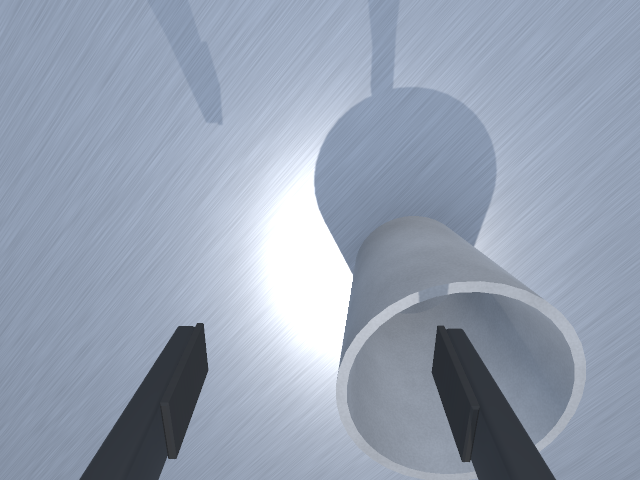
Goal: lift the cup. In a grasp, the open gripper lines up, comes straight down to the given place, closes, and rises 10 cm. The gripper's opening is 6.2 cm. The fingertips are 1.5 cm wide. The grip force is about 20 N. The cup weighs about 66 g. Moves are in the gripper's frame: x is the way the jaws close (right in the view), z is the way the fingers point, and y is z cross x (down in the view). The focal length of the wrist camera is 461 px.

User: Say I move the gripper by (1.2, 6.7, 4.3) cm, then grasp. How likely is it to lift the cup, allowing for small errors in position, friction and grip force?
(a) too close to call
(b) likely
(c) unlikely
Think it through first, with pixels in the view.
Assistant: Open fingertips: (274, 421) and (424, 422)
Their height above the table: 5.9 cm
Way in: a finger hits the cup at (443, 479).
Answer: c

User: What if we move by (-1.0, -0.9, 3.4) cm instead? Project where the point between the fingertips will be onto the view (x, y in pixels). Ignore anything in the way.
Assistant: (291, 263)

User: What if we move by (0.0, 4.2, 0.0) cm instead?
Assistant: (319, 462)

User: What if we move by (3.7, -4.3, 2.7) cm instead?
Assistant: (448, 170)

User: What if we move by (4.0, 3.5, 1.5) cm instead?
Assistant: (441, 410)

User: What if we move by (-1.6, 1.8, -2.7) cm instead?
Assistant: (252, 479)

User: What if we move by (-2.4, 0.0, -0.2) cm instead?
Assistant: (231, 350)
